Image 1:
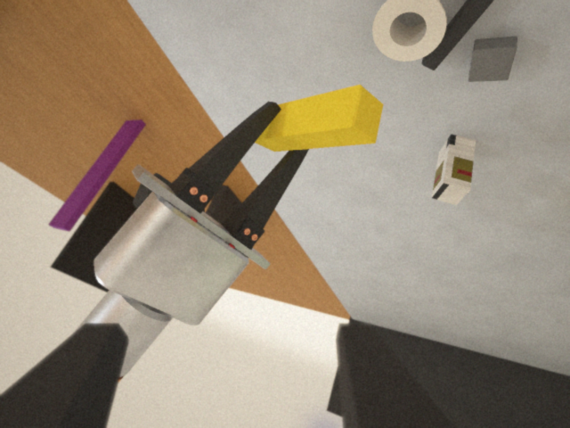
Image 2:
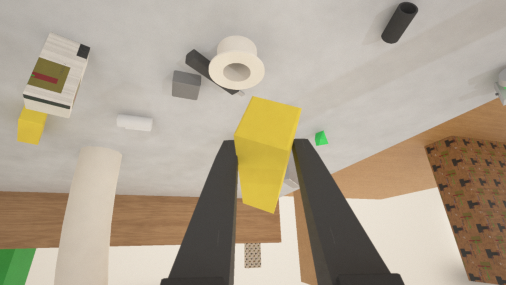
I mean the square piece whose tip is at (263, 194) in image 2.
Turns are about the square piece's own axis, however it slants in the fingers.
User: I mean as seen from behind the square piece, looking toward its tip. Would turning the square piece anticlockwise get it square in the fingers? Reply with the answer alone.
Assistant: yes
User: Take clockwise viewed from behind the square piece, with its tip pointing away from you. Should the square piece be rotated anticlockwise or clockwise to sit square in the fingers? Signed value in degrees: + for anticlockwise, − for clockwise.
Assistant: +20.5
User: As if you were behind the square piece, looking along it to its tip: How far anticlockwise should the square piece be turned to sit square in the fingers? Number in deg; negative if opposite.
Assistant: +20.5
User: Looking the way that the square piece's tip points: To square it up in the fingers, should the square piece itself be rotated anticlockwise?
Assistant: yes
